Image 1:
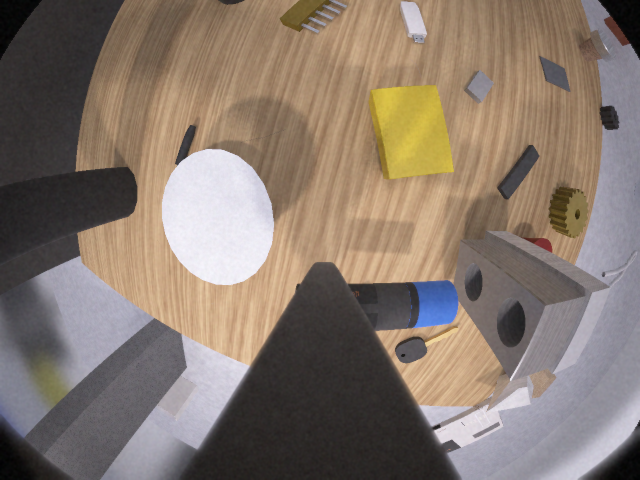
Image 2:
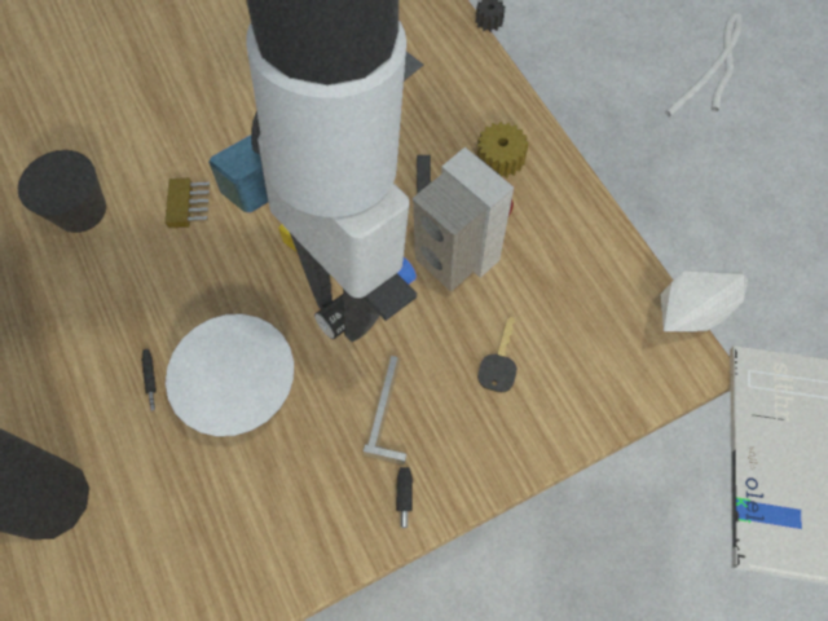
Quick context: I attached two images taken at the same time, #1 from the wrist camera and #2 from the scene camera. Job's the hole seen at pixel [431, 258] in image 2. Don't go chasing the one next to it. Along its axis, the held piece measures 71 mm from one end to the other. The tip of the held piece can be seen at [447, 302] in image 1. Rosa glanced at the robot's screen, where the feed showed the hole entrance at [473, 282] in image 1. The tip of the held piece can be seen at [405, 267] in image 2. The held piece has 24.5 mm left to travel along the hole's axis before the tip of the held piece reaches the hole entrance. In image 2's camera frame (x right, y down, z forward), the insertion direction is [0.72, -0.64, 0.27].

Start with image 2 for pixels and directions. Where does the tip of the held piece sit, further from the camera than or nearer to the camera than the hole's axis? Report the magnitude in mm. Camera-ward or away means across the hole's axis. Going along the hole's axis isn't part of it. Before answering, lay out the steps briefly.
Image 2: tip at [405, 267], hole at [431, 258]
Image 1: tip at [447, 302], hole at [473, 282]
Let g be the gap along the axis, d the offset away from image 2's camera, and s the offset downward in image 2
s ≈ -6.9 mm
In image 2 it looks 17.2 mm out along the axis: 0.94 g + 0.33 d = 17.2
In image 1 it looks 8.8 mm across the axis (down is positive): -0.74 d + 0.67 s = 8.8
Solving: g = 24.7 mm, d = -18.1 mm
Answer: 18.1 mm nearer
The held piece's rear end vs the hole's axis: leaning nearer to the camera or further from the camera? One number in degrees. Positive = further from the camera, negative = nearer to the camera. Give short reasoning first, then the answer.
If it were straight, the held piece would be seen about 73° from end-on
It's seen about 67° from end-on
Its rear end leans 73 - 67 = 6° nearer to the camera, so its tip points further from the camera
Answer: -6
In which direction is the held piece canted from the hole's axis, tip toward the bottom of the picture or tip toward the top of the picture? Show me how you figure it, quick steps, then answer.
Tip at [405, 267]
50 mm back along its center line: [348, 309]
If it were straight, that would be at [350, 315]
The difference has a component of 6.0 px toward the top of the picture
At about 1.53 px/mm, that's 6.0 / 1.53 = 3.9 mm
Its rear end leans asin(3.9 / 50) = 4° that way, so its tip points toward the bottom of the picture
Answer: down
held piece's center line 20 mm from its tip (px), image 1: [409, 305]
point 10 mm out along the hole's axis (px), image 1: [458, 283]
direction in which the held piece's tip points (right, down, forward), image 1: [1.00, 0.00, -0.02]
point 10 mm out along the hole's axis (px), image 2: [421, 267]
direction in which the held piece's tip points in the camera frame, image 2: [0.74, -0.56, 0.37]
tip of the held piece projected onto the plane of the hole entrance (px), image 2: [431, 245]
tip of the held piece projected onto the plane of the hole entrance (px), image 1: [488, 298]
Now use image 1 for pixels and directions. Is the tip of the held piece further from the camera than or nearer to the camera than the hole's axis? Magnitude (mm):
16.8 mm nearer
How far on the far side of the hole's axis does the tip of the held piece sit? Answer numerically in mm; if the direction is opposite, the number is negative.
-16.8
